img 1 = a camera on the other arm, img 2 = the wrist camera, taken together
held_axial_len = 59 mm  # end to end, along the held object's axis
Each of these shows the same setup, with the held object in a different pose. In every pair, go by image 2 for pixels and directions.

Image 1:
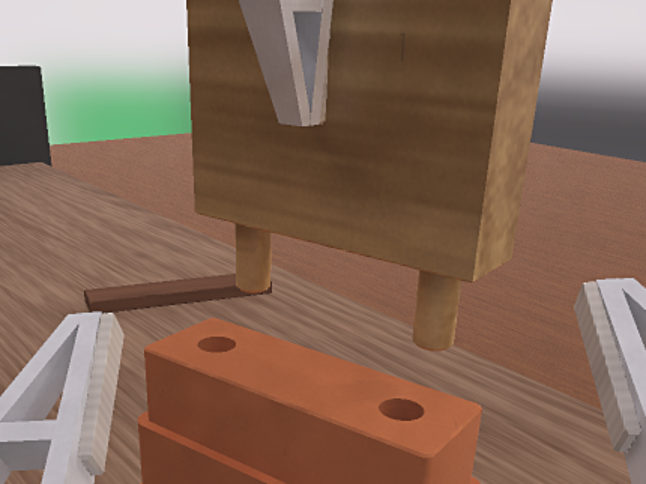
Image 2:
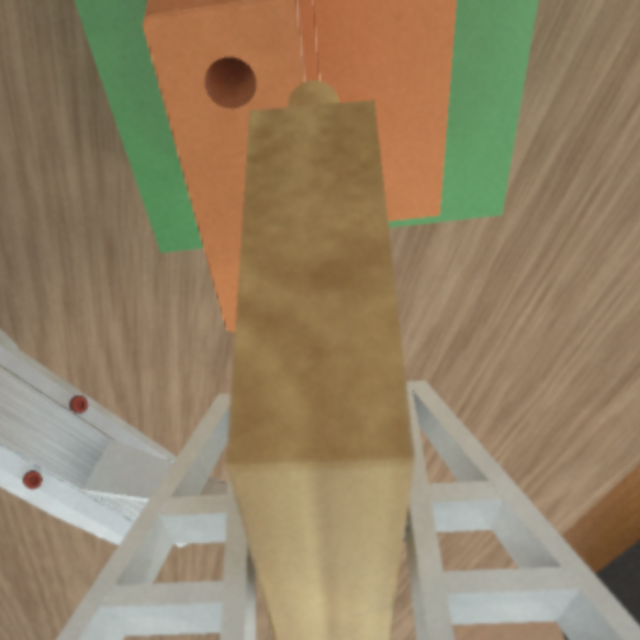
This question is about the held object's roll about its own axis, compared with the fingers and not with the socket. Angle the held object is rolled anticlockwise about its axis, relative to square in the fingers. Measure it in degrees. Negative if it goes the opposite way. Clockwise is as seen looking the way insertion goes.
0.0
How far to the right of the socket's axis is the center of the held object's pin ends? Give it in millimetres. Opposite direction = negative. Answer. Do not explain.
10.1
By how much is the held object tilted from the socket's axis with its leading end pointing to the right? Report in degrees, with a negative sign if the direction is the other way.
1.1
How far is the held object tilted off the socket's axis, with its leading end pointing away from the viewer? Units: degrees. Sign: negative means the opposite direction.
-0.1
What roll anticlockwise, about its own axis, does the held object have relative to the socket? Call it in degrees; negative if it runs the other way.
-2.3
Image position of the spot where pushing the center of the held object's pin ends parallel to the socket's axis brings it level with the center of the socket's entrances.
(317, 193)
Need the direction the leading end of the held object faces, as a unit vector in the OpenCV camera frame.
[0.02, -0.83, 0.55]

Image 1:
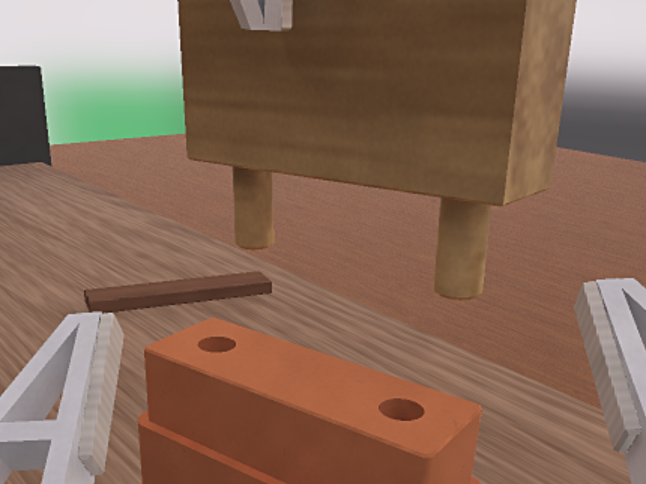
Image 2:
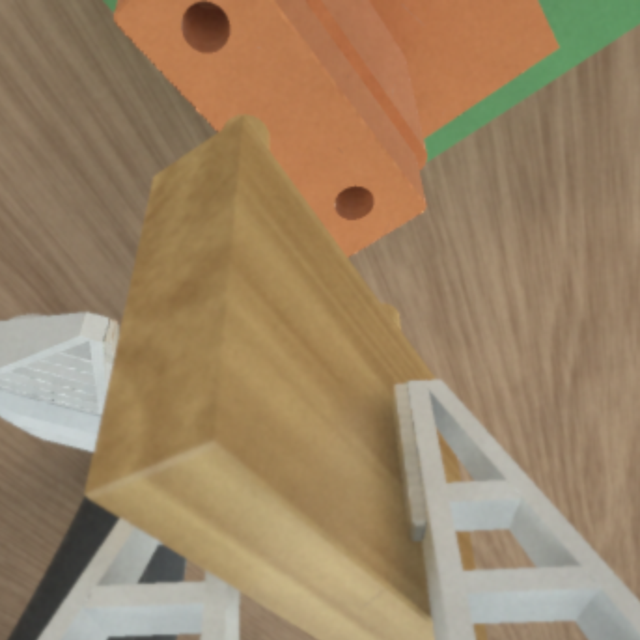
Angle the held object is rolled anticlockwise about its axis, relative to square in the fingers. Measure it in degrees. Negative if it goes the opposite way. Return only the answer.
29.1
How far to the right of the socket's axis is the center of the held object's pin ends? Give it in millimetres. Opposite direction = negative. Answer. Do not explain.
4.2
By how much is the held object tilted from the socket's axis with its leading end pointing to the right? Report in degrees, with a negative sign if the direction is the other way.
1.4
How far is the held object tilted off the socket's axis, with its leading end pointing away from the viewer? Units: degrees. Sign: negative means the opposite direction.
1.9
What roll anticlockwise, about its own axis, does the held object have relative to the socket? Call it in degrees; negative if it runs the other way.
-4.8
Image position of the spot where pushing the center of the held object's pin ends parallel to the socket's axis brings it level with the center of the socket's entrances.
(315, 156)
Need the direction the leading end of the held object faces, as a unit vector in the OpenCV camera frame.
[0.03, -0.80, 0.59]

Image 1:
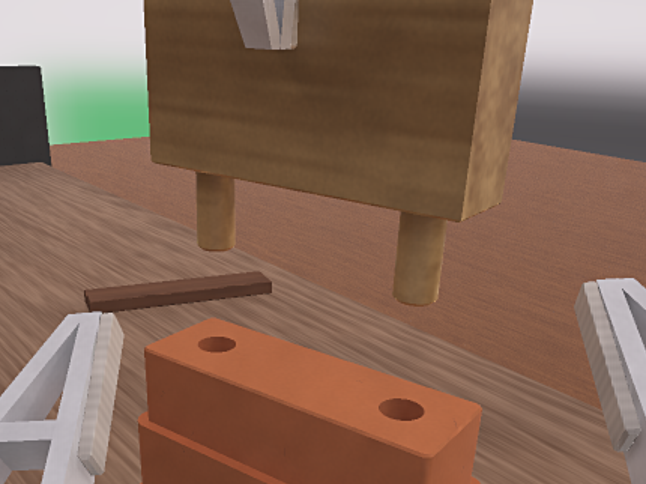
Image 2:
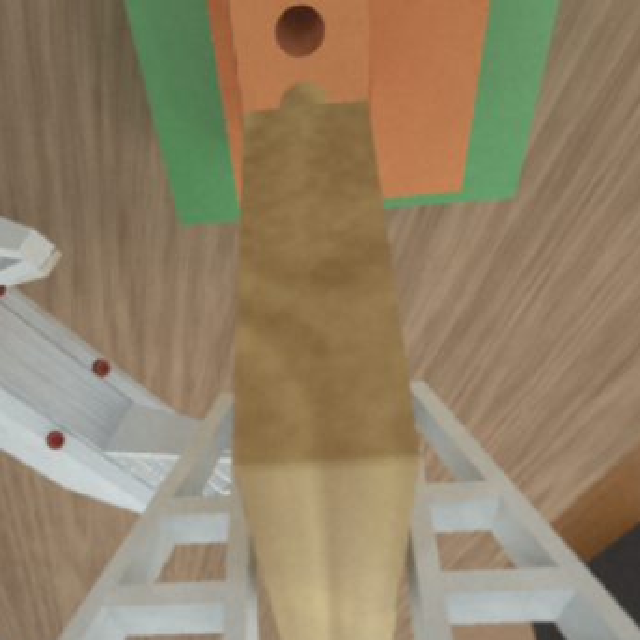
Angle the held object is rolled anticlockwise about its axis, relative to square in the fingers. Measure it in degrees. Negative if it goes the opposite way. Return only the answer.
0.0
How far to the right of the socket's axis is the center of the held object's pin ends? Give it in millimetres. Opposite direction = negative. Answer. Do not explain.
0.1
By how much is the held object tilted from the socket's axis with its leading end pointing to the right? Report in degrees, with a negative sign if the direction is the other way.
-0.2
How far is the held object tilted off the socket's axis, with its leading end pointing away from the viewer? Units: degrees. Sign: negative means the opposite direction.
-0.2
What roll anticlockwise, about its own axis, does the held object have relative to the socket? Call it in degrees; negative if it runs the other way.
0.0
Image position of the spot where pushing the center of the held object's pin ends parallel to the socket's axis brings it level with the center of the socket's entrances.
(307, 154)
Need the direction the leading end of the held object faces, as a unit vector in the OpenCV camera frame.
[0.00, -0.83, 0.56]
